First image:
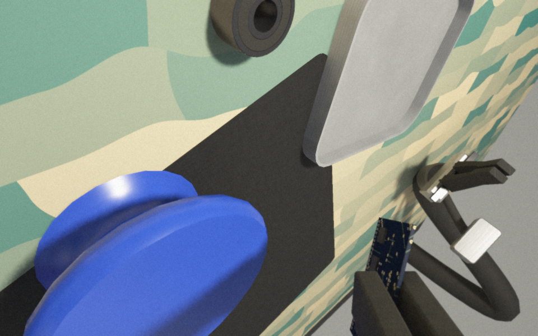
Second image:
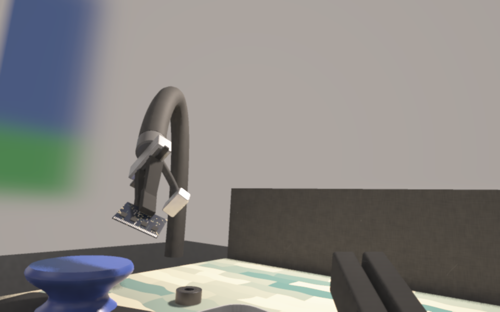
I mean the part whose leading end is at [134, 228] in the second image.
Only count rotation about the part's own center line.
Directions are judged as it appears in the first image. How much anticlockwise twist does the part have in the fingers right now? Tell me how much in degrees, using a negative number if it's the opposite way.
-16
